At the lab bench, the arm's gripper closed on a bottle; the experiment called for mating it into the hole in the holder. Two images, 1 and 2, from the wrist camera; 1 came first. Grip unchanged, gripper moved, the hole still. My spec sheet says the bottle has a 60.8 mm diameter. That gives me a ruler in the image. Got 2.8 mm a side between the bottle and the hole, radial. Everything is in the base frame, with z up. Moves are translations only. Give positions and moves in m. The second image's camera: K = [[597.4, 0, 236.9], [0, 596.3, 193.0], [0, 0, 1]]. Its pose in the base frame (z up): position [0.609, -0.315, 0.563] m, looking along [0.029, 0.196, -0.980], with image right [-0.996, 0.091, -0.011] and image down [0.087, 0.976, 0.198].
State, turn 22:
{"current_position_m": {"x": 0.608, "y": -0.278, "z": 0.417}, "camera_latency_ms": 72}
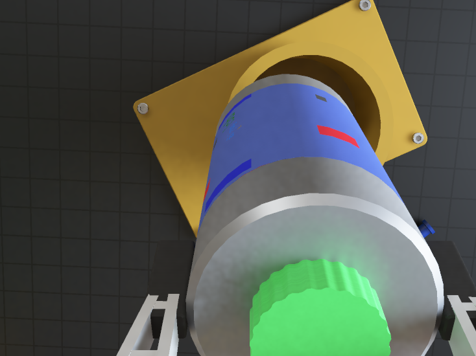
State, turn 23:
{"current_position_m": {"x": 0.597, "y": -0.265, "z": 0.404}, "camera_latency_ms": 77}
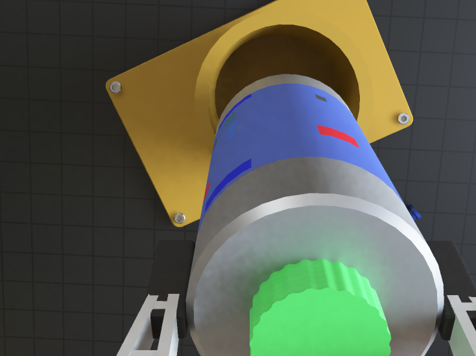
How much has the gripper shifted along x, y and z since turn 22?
{"x": -0.011, "y": 0.013, "z": -0.013}

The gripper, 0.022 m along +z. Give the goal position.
{"x": 0.597, "y": -0.265, "z": 0.426}
